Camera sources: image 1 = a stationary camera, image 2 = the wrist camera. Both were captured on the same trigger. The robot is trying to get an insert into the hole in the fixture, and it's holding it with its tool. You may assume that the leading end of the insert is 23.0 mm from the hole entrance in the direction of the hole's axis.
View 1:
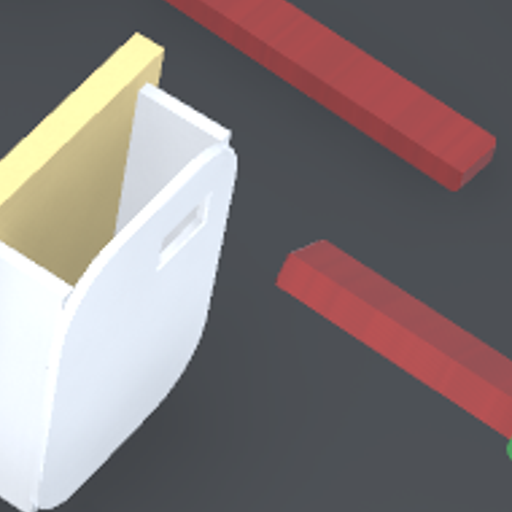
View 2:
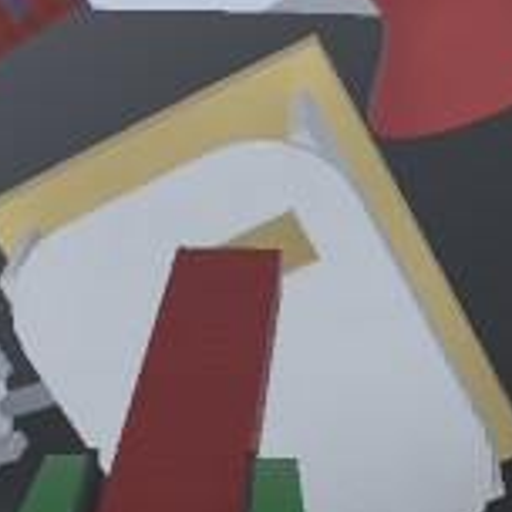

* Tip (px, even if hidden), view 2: (230, 269)
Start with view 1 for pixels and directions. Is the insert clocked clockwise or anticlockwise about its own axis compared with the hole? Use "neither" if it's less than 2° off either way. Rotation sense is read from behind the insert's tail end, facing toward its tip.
Clockwise
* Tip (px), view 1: (297, 259)
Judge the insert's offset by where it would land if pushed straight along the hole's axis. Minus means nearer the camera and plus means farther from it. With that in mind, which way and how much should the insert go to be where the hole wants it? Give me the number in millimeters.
+6.3 mm
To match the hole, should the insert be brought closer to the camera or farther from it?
Farther
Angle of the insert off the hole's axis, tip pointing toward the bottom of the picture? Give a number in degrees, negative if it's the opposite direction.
-1.8
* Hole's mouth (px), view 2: (260, 258)
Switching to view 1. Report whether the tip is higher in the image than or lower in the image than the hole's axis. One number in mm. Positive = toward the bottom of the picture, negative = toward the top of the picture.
-6.4
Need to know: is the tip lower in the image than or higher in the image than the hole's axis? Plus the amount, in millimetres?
Higher, 6.4 mm
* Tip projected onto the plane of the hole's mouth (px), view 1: (194, 197)
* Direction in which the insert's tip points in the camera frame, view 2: [0.06, -0.45, 0.89]
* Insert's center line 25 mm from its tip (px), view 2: (209, 362)
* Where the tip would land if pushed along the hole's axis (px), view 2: (238, 204)
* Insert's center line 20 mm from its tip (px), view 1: (386, 318)
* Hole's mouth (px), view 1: (184, 231)
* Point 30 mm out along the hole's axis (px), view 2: (251, 353)
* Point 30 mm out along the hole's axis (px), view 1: (317, 313)
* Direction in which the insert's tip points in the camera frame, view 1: [-0.73, -0.53, 0.44]
